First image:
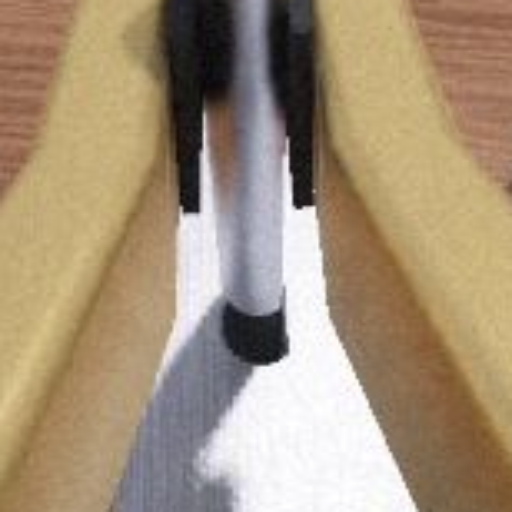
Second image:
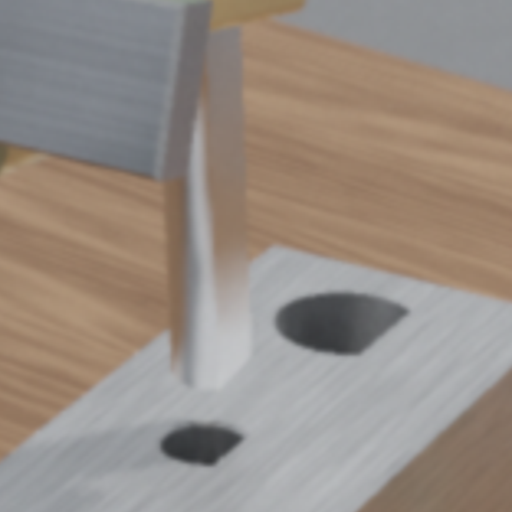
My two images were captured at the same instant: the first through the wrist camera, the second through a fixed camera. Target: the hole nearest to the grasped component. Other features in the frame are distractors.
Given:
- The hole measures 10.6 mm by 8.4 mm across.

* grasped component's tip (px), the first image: (257, 274)
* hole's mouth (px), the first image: (260, 320)
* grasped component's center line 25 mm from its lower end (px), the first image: (256, 198)
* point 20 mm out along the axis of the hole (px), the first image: (258, 249)
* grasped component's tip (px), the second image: (213, 367)
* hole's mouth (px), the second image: (205, 442)
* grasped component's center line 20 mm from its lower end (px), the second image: (208, 222)
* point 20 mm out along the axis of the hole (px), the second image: (209, 291)
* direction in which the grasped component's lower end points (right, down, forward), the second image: [0.11, 0.86, 0.49]
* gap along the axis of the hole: 9.1 mm
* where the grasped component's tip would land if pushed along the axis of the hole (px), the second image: (211, 435)
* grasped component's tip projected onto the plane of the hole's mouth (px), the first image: (258, 305)

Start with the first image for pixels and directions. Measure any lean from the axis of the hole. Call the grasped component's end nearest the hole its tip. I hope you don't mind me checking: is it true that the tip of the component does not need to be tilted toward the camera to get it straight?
No

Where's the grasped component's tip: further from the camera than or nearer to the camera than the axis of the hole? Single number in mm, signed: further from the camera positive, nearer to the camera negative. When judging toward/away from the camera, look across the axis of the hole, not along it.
1.9

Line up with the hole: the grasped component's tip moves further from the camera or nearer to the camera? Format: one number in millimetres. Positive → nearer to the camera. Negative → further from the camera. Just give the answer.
1.9

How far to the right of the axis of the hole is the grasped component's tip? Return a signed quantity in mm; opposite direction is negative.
-0.2
